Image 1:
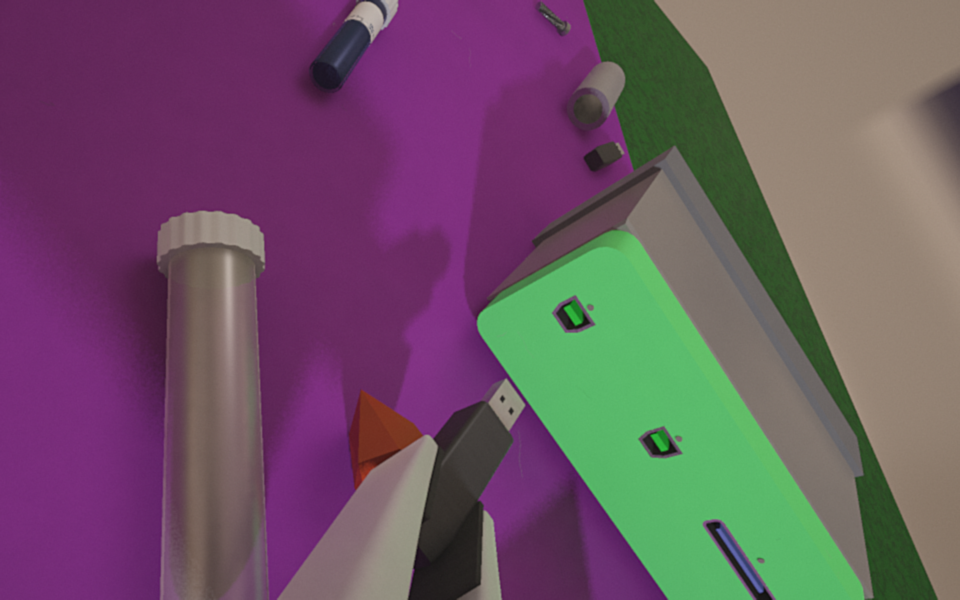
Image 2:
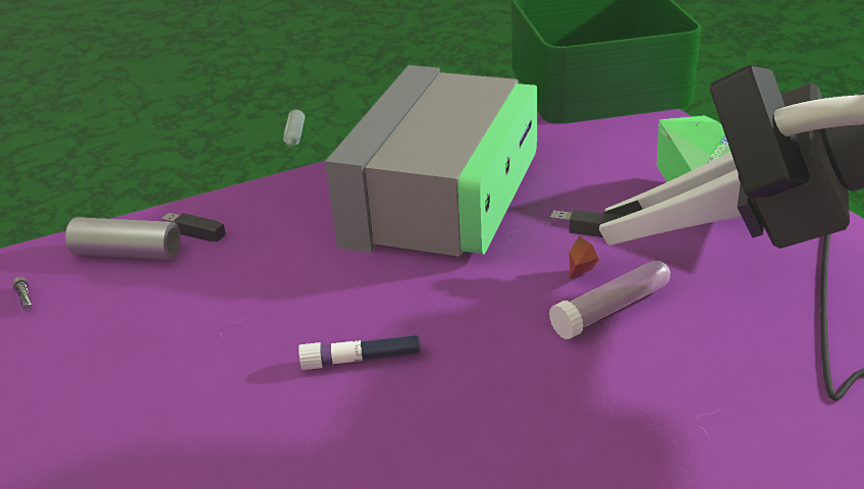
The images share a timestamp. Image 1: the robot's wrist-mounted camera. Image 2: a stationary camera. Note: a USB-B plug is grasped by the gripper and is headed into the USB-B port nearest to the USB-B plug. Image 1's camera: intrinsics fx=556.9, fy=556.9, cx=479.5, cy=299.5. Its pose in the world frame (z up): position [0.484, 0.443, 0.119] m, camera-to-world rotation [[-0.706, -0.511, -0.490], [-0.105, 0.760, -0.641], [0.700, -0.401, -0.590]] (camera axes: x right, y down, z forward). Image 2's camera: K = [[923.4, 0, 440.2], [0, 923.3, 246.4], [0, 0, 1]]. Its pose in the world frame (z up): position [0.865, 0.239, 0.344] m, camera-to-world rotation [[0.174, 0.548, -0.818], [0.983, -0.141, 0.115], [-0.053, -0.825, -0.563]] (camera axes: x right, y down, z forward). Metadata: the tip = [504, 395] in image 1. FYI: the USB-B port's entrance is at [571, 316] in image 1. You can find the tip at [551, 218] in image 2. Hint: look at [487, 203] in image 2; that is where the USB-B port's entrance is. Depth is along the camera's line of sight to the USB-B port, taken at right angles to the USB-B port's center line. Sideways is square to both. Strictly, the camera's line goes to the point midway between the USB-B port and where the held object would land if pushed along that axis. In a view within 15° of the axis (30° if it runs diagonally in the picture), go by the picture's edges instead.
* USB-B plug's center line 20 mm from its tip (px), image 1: [467, 448]
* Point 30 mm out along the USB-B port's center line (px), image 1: [536, 369]
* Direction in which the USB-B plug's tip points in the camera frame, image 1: [0.43, -0.42, 0.80]
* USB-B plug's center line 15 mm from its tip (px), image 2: [576, 221]
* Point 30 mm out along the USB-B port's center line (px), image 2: [534, 209]
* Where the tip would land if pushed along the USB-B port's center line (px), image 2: [487, 210]
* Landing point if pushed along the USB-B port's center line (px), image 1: [559, 318]

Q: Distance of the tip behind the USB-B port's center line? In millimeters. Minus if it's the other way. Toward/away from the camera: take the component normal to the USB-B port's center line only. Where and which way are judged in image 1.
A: 3.0

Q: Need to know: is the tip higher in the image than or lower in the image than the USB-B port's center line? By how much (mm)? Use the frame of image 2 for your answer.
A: Lower, 3.9 mm

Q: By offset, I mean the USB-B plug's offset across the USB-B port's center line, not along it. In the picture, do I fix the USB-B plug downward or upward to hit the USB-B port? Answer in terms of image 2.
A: Fix it upward in the picture.
